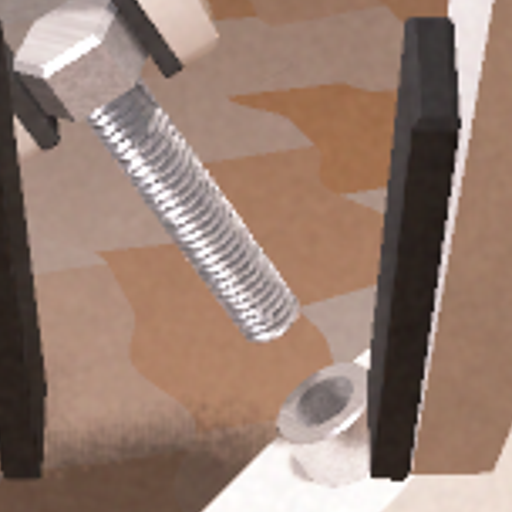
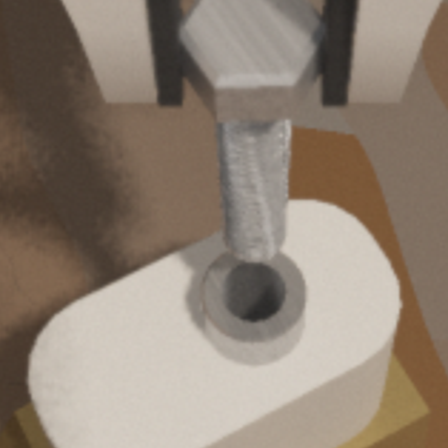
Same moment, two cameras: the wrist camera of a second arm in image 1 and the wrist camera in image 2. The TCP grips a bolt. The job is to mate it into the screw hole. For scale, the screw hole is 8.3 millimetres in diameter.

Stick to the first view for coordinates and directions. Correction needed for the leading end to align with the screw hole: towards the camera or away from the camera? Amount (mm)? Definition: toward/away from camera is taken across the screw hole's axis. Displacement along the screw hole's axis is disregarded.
2.2 mm towards
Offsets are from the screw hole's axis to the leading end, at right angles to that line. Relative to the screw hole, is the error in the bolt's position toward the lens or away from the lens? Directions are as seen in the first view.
Away from the lens
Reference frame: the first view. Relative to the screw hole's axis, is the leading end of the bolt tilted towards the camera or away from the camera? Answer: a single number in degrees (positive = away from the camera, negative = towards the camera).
2
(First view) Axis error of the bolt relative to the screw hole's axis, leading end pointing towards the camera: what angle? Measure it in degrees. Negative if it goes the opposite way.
-2
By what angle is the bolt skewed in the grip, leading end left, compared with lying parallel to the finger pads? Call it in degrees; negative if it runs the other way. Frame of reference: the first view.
0
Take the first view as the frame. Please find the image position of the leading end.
[272, 320]
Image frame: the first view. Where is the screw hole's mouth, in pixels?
[323, 401]
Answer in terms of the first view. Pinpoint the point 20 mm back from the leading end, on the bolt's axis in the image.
[186, 201]
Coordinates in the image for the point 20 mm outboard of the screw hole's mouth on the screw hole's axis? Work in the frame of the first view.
[240, 284]
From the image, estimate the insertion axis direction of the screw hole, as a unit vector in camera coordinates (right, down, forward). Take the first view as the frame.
[0.52, 0.68, 0.52]
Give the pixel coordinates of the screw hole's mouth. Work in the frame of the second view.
[253, 291]
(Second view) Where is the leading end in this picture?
[254, 232]
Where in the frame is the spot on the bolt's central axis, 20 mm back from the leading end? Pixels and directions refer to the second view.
[253, 155]
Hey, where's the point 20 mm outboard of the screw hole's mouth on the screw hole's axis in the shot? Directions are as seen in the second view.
[252, 219]
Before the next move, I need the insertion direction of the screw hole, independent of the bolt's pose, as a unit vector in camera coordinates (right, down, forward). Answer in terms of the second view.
[0.02, 0.55, 0.83]
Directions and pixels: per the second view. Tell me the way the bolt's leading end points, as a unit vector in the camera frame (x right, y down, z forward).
[0.02, 0.53, 0.85]
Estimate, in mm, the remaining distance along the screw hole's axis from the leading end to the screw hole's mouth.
12.1 mm
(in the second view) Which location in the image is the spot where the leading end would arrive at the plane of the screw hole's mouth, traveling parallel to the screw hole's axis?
[254, 275]
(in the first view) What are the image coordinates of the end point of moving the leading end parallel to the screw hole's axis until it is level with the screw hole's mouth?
[321, 390]
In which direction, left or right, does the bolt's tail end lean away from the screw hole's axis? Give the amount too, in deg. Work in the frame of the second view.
0°
